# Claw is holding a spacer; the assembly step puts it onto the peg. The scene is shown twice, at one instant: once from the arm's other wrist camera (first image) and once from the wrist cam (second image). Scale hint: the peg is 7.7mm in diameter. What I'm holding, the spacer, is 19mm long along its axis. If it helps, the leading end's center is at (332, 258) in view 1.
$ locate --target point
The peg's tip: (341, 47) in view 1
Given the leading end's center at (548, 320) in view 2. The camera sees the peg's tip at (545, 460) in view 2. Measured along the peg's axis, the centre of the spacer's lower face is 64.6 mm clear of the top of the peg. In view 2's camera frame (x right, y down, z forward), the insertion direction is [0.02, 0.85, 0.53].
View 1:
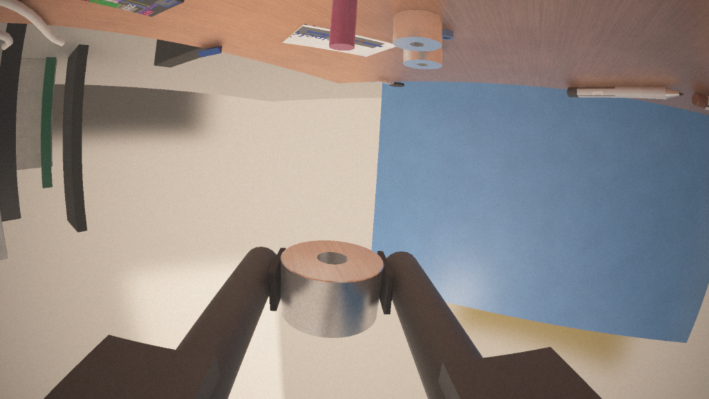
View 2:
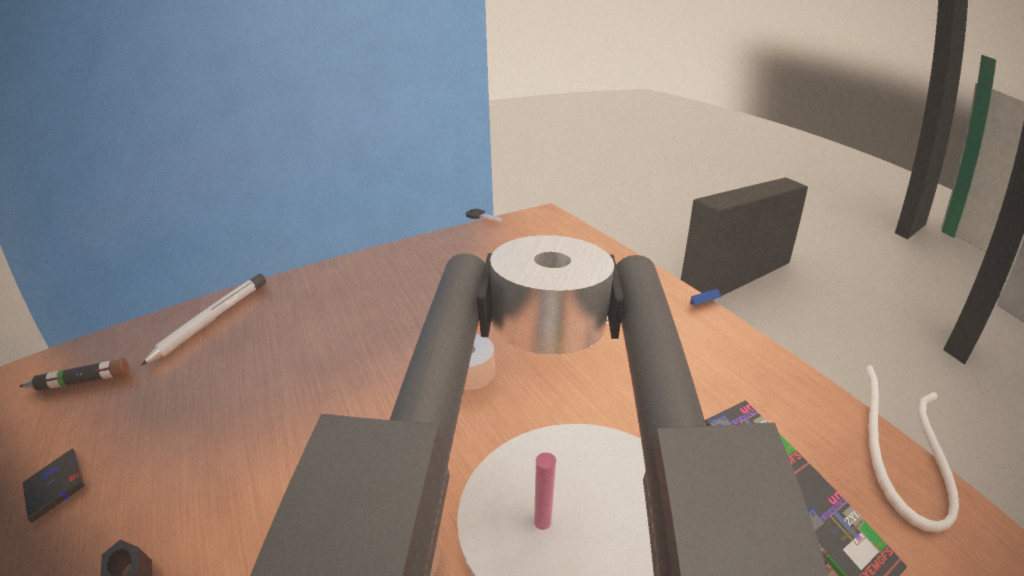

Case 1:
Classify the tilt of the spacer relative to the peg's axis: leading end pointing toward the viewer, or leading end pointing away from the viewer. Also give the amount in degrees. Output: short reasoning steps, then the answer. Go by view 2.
If it were straight, the spacer would be seen about 54° from end-on
It's seen about 57° from end-on
Its tail end leans 57 - 54 = 3° away from the viewer, so its leading end points toward the viewer
Final answer: toward, 3°
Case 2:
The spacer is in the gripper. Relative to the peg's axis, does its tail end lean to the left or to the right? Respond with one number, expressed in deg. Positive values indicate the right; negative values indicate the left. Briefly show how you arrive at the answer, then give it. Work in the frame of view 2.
Leading end at (548, 320)
10 mm back along its center line: (550, 289)
If it were straight, that would be at (549, 290)
The difference has a component of 1.1 px to the right
At about 3.7 px/mm, that's 1.1 / 3.7 = 0.3 mm
Its tail end leans asin(0.3 / 10) = 2° that way, so its leading end points to the left
Final answer: 2
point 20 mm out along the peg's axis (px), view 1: (337, 112)
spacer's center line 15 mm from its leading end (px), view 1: (329, 299)
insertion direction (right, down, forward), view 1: [0.06, -0.98, -0.18]
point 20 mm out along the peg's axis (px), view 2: (547, 425)
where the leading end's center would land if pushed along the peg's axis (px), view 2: (544, 461)
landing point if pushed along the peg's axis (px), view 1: (343, 46)
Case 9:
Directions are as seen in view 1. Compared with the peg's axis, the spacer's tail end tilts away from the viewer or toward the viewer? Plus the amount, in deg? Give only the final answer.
away, 2°
